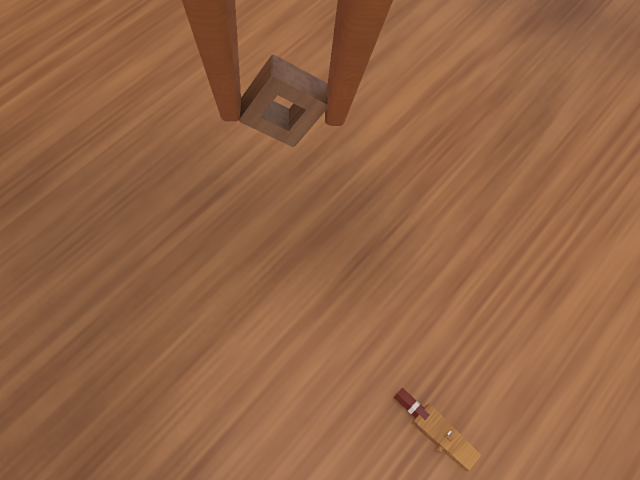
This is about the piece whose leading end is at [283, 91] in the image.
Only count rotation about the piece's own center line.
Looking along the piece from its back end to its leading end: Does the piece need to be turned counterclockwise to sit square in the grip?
Yes
